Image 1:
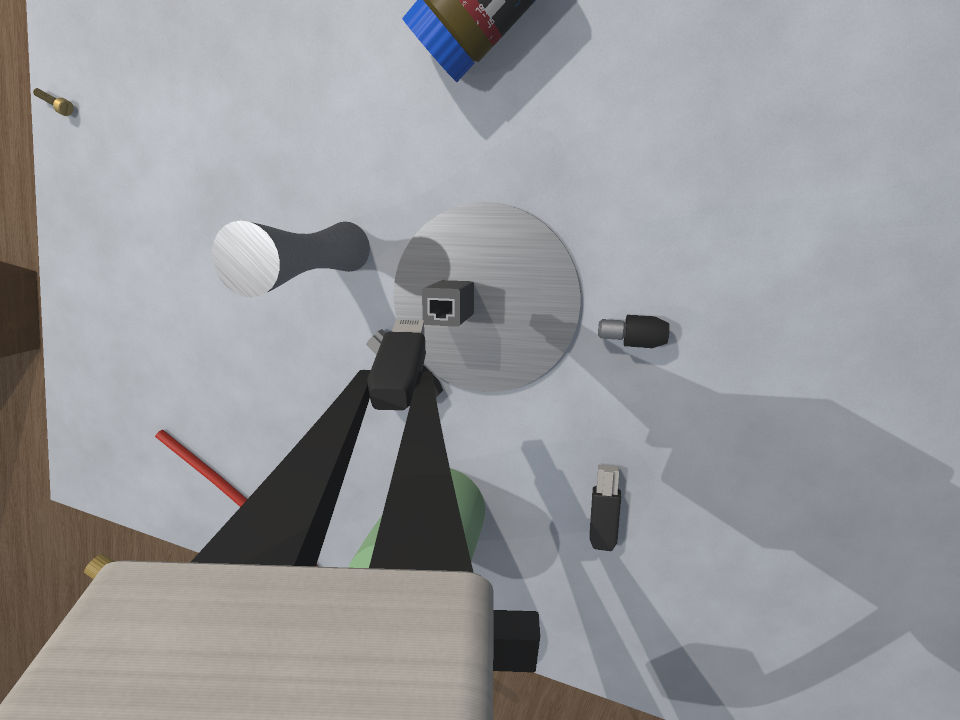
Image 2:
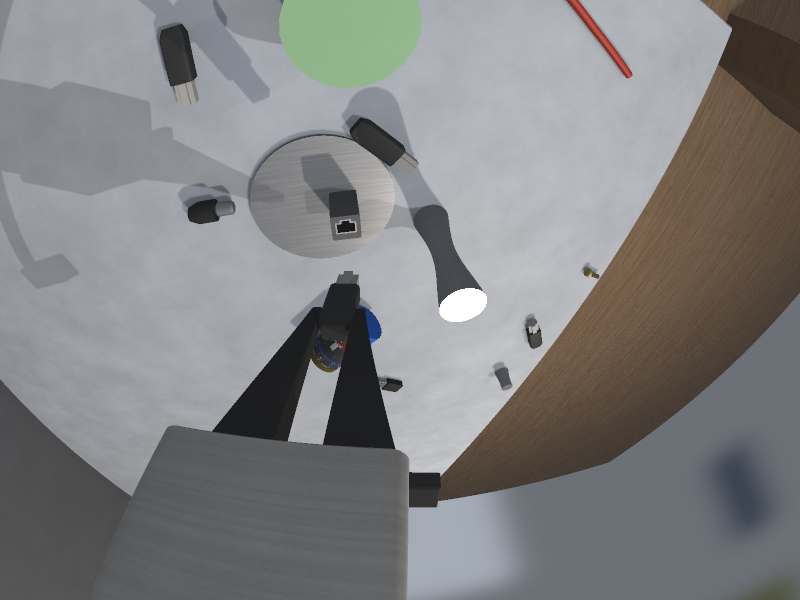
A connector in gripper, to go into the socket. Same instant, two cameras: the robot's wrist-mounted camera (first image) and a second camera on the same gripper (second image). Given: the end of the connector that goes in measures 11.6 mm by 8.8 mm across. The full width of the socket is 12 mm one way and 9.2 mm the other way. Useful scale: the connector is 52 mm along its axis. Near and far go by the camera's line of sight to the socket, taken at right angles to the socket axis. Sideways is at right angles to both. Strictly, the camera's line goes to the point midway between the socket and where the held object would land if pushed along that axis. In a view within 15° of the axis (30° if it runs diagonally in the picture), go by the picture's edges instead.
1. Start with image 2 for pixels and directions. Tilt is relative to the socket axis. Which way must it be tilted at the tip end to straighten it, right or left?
left
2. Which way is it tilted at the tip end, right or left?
right
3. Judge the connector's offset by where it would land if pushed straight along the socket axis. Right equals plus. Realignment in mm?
1.2 mm
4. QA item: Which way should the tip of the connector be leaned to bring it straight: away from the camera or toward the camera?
The tip should be leaned 16° toward the camera.
